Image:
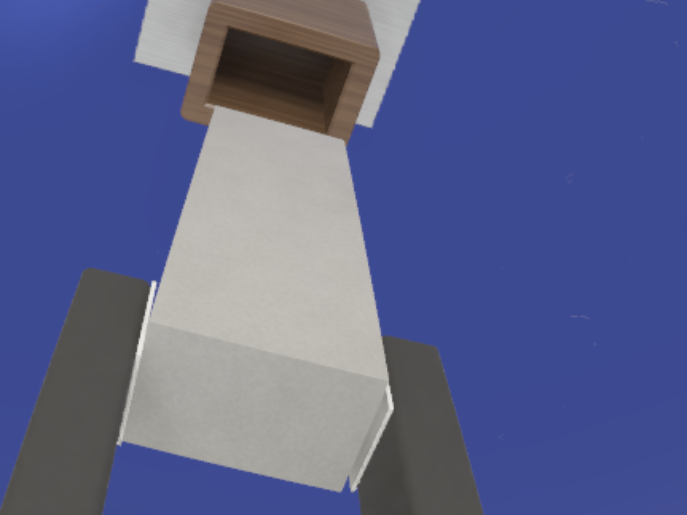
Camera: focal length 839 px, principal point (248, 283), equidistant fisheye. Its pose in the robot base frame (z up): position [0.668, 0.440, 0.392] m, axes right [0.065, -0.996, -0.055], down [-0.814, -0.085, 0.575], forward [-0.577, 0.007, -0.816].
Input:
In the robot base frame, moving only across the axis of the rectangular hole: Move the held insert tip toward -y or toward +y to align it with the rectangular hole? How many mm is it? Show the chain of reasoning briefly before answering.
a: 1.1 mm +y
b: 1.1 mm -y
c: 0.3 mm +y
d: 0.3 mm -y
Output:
Move to the right ≈ 1.2 mm, along [0.02, -1.00, 0.00]
Move away from the viewer ≈ -4.5 mm, along [-1.00, -0.02, 0.00]
y: 1.2 × -1.0 + -4.5 × -0.02 = -1.1 mm
Final answer: b

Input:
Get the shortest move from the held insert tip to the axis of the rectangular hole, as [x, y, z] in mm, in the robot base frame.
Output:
[4.5, -1.1, 0.0]

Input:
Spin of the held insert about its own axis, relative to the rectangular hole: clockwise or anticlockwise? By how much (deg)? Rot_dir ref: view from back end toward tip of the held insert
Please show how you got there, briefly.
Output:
Across its tip, its midline runs from (205, 143) to (332, 177)
Matched to the rectangular hole, that would run from (206, 142) to (331, 178)
So it's rolled about 1° anticlockwise
Final answer: 1° anticlockwise

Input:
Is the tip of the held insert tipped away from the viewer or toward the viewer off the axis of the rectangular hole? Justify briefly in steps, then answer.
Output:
Tip at (269, 160)
50 mm back along its center line: (264, 231)
If it were straight, that would be at (261, 257)
The difference has a component of 25.4 px toward the viewer
At about 3.69 px/mm, that's 25.4 / 3.69 = 6.9 mm
Its back end leans asin(6.9 / 50) = 8° that way, so its tip points away from the viewer
Final answer: away

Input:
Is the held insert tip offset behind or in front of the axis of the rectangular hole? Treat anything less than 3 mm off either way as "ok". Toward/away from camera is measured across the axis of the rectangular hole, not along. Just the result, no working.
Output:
behind

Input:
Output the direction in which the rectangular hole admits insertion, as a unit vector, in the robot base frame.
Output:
[0.00, 0.00, -1.00]

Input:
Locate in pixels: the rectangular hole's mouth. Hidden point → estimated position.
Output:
(278, 84)

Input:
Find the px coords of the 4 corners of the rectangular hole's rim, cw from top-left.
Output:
(228, 28), (352, 64), (325, 137), (206, 104)

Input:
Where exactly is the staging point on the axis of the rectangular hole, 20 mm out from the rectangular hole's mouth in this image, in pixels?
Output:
(277, 107)

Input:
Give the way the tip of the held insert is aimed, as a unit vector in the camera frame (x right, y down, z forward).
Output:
[0.05, -0.46, 0.89]

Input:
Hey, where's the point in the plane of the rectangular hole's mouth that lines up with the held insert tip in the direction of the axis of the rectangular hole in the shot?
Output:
(274, 96)
